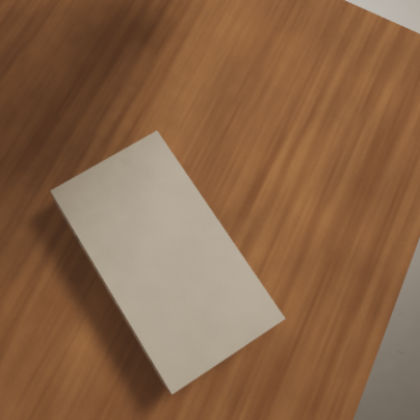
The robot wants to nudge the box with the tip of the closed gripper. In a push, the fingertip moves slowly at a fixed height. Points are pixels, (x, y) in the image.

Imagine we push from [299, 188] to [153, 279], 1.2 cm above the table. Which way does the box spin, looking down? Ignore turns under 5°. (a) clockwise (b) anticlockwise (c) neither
a
